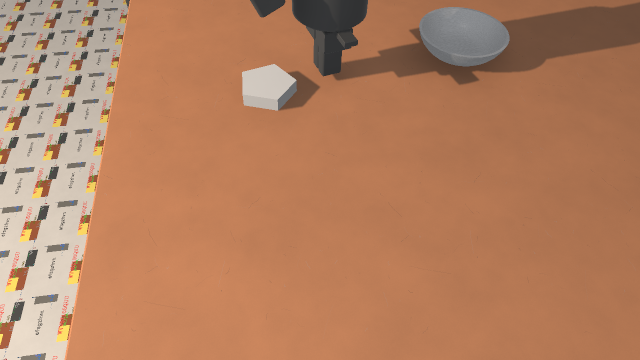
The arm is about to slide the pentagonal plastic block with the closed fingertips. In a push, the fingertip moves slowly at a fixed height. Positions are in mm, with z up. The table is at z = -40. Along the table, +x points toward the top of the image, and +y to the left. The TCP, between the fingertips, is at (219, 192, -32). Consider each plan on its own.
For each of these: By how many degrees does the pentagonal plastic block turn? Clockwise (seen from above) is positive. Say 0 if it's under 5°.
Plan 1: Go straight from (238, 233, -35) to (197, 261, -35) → -25
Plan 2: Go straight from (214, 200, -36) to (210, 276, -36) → -42
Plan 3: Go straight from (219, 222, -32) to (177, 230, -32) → 32
